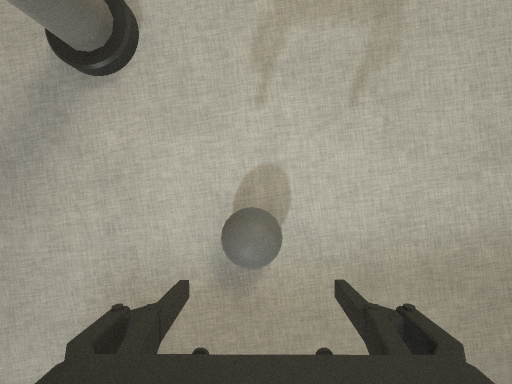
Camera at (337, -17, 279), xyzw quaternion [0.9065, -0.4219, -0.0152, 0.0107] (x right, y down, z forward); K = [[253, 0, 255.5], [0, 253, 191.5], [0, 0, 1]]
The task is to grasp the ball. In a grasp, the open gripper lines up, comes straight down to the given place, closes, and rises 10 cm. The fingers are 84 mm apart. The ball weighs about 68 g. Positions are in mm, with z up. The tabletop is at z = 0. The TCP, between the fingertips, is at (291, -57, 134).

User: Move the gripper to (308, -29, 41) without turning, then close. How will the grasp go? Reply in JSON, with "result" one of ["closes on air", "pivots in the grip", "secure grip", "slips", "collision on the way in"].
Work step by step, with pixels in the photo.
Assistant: Open fingertips: (205, 216) and (295, 215)
Their height above the table: 41 mm
Way in: clear.
The fingers overlap it by 13 mm from their tips.
They meet a corner or a slope.
That's too steep for friction to hold.
Answer: {"result": "slips"}

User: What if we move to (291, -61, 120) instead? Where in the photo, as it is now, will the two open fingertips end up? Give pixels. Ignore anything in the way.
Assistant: (201, 284) and (333, 284)

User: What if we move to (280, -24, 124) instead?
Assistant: (142, 262) and (277, 261)

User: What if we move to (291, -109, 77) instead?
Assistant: (259, 301) and (363, 301)

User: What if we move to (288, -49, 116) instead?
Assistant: (185, 274) and (314, 273)

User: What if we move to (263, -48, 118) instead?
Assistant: (157, 302) and (287, 302)

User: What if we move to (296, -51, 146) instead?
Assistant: (180, 284) and (339, 283)

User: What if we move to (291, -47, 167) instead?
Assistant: (151, 304) and (338, 304)

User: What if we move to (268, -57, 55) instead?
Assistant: (197, 272) and (291, 271)
